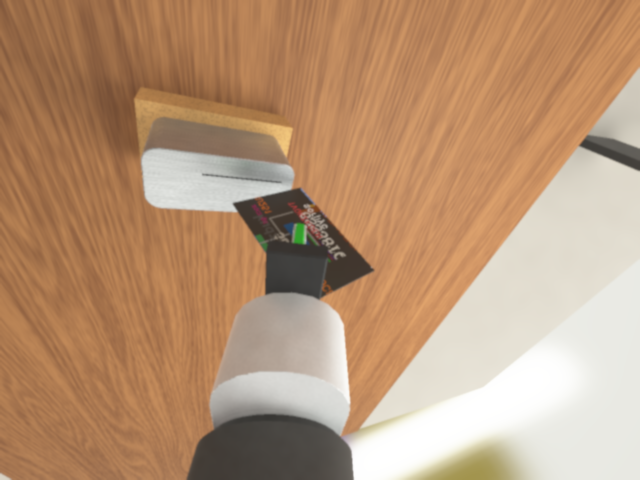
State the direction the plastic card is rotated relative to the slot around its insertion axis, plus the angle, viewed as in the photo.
counterclockwise, 6°

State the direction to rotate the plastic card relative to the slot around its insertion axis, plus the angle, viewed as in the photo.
clockwise, 6°

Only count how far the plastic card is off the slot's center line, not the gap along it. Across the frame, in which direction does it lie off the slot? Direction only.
right

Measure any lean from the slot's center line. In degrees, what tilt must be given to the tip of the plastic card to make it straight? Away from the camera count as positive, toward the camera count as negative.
+14°

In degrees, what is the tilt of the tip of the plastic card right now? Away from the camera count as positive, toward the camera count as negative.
-14°

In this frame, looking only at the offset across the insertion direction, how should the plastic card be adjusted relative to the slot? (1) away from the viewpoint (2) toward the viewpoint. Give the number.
2

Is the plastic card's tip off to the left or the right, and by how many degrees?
The left, 16°

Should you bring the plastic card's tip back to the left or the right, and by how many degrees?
The right, 16°

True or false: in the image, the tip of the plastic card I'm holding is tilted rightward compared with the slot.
False
